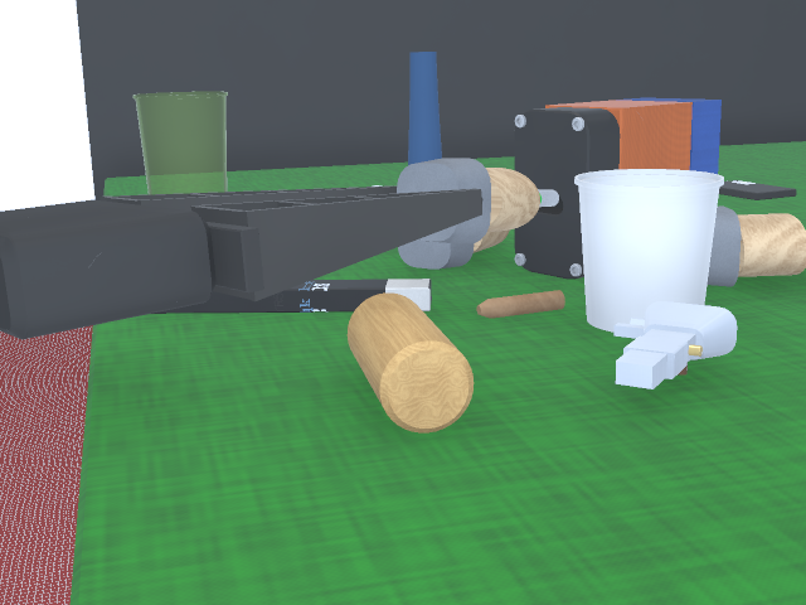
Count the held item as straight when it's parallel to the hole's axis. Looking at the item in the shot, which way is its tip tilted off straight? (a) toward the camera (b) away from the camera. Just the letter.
b
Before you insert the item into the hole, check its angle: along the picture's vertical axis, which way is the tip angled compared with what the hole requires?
Down
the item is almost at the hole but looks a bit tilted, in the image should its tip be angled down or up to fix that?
its tip should be angled up.
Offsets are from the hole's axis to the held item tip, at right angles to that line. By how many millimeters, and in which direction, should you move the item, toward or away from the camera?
11.4 mm away from the camera
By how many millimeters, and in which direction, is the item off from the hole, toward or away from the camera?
11.4 mm toward the camera
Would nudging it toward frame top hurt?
Yes
